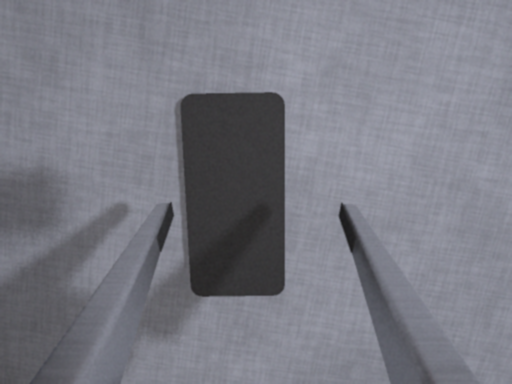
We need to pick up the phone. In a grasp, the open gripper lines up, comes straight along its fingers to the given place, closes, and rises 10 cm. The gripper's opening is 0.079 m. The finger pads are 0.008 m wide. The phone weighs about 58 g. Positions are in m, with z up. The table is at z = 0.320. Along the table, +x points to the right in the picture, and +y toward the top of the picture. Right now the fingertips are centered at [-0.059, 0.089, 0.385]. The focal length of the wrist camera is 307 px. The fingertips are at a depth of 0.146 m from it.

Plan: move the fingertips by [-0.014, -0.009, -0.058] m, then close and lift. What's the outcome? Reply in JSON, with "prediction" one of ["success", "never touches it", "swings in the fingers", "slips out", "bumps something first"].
{"prediction": "success"}

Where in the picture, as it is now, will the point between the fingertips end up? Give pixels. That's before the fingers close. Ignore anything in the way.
[235, 201]

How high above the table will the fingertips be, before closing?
0.007 m

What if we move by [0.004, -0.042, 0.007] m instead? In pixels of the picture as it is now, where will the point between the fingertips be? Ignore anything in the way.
[264, 297]

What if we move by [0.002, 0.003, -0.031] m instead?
[260, 191]
